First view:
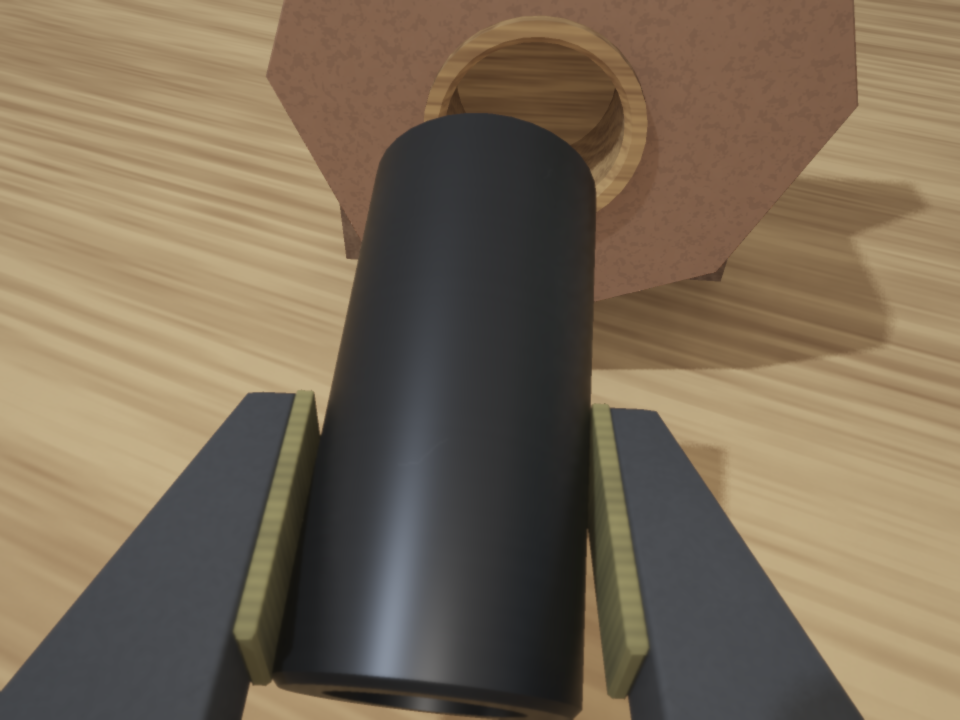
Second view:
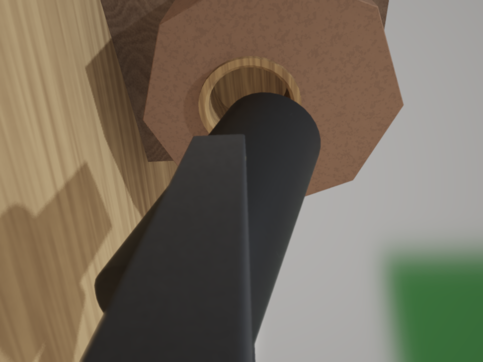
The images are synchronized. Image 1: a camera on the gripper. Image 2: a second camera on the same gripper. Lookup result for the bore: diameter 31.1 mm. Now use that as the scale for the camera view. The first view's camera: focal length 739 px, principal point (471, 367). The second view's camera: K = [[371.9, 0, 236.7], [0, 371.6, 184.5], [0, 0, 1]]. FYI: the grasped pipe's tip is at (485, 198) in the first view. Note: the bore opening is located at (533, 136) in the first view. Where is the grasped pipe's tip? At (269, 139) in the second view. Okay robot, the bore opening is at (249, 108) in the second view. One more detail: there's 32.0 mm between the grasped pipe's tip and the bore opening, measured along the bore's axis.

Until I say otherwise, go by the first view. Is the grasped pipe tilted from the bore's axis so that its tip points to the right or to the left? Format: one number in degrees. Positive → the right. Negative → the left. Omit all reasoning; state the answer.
1
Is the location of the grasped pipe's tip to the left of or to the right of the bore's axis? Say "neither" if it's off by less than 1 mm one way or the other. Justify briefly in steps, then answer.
Tip at (485, 198), bore at (533, 136)
Gap along the axis ≈ 32.0 mm
Pushed straight in, it lands at (497, 96)
Its miss has a component of 39.2 px to the left
Scale that way ≈ 5.89 px/mm
Offset = 39.2 / 5.89 = 6.7 mm
Final answer: left
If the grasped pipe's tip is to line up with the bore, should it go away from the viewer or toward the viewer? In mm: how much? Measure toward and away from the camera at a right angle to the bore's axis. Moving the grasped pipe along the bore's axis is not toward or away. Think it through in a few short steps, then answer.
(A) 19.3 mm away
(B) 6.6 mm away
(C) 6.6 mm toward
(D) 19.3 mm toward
The first view: tip at (485, 198), bore at (533, 136)
The second view: tip at (269, 139), bore at (249, 108)
Let g be the gap along the axis, d the offset away from the first view's camera, and s the offset to the right in the first view
s ≈ -6.6 mm
In the first view it looks 8.1 mm out along the axis: 0.45 g + 0.89 d + 0.05 s = 8.1
In the second view it looks 6.1 mm across the axis (right is positive): -1.0 d + 0.08 s = 6.1
Solving: g = 31.8 mm, d = -6.6 mm
Final answer: B
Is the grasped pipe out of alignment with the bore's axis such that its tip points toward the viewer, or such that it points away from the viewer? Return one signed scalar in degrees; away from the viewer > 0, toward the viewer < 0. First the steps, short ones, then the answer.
If it were straight, the grasped pipe would be seen about 31° from end-on
It's seen about 49° from end-on
Its back end leans 49 - 31 = 18° away from the viewer, so its tip points toward the viewer
Final answer: -18
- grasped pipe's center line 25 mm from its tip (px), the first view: (466, 358)
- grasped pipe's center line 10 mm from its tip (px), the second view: (259, 158)
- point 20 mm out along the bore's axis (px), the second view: (248, 137)
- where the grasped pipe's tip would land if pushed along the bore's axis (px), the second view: (267, 91)
